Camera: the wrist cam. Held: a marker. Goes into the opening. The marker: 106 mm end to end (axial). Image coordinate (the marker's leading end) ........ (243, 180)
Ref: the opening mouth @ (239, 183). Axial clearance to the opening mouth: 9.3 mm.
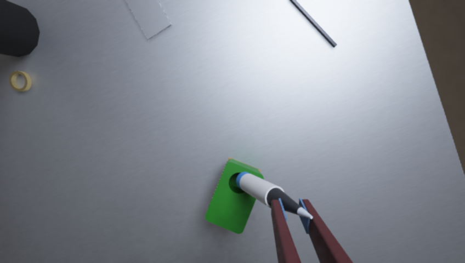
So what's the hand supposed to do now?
Swing the marker's rear end 22 deg left and 3 deg toward the top of the picture, pivoting on its leading end. Move the marker 4.7 mm left and 4.7 mm toward the bottom of the picture. Then push it straight in.
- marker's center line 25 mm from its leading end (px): (254, 185)
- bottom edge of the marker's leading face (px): (243, 187)
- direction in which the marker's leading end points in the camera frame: [-0.35, -0.02, 0.94]
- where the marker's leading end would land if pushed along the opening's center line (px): (243, 178)
